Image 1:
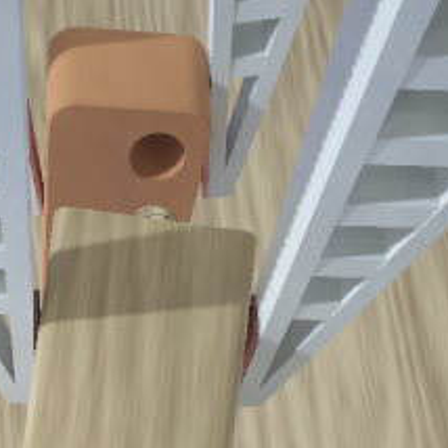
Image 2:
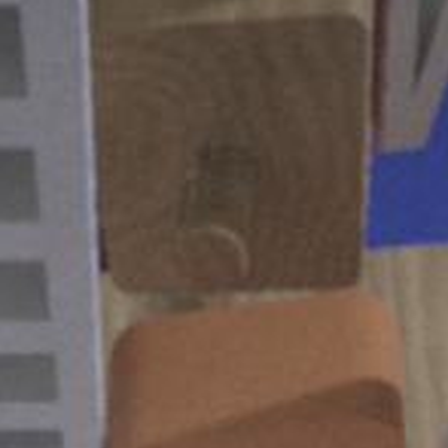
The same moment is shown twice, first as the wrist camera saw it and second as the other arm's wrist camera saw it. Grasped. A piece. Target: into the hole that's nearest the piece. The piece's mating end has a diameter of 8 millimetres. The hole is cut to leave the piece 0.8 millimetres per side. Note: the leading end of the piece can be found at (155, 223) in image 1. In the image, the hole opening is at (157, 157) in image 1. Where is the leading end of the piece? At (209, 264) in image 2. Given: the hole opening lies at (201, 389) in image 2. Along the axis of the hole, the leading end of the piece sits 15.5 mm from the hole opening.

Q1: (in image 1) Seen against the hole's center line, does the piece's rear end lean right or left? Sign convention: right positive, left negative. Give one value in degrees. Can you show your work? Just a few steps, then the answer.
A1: Tip at (155, 223)
30 mm back along its center line: (135, 380)
If it were straight, that would be at (160, 383)
The difference has a component of 24.9 px left
At about 6.57 px/mm, that's 24.9 / 6.57 = 3.8 mm
Its rear end leans asin(3.8 / 30) = 7° that way, so its tip points right
Answer: -7

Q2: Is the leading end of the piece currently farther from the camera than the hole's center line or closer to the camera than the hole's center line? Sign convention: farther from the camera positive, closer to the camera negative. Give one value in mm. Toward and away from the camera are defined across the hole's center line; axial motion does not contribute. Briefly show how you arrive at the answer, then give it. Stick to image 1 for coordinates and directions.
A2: Image 1: tip at (155, 223), hole at (157, 157)
Image 2: tip at (209, 264), hole at (201, 389)
Let g be the gap along the axis, d the offset away from image 1's camera, and s the offset to the right in image 1
s ≈ -0.7 mm
In image 1 it looks 9.3 mm out along the axis: 0.68 g + 0.73 d = 9.3
In image 2 it looks 11.7 mm out along the axis: 0.67 g - 0.74 d + 0.03 s = 11.7
Solving: g = 15.6 mm, d = -1.8 mm
Answer: -1.8

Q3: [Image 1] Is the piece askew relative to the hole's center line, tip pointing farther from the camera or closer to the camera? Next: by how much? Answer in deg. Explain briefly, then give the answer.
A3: Tip at (155, 223)
30 mm back along its center line: (135, 380)
If it were straight, that would be at (160, 383)
The difference has a component of 3.5 px closer to the camera
At about 3.83 px/mm, that's 3.5 / 3.83 = 0.9 mm
Its rear end leans asin(0.9 / 30) = 2° that way, so its tip points farther from the camera
Answer: 2° farther
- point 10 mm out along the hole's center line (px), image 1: (158, 204)
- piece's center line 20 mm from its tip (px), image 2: (232, 130)
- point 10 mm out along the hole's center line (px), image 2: (201, 316)
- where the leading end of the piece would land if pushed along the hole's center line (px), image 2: (209, 375)
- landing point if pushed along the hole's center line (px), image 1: (152, 149)

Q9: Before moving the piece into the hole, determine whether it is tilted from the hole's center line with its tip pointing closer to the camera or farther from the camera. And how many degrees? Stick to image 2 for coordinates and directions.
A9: 1° farther
